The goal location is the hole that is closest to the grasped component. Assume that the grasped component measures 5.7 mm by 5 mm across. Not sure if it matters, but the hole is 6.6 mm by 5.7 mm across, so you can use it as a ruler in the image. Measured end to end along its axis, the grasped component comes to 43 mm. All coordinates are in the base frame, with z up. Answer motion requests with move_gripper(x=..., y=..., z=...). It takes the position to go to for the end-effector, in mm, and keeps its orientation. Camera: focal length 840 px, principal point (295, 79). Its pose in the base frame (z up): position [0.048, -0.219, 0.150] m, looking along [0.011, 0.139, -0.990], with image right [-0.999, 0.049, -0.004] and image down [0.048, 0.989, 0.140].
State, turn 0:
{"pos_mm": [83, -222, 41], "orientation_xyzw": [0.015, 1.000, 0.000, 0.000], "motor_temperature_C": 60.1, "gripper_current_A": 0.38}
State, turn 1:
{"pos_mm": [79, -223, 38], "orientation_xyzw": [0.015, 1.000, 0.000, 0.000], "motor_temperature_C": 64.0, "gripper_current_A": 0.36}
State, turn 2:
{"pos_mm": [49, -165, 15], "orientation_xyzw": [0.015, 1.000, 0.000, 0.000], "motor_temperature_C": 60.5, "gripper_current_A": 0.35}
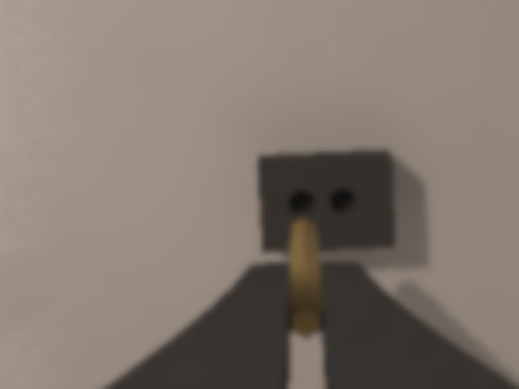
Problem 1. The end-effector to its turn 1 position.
move_gripper(x=79, y=-223, z=38)

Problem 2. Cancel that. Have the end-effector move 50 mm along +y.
move_gripper(x=49, y=-115, z=15)

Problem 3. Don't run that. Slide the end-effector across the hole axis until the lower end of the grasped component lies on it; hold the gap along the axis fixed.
move_gripper(x=49, y=-166, z=15)
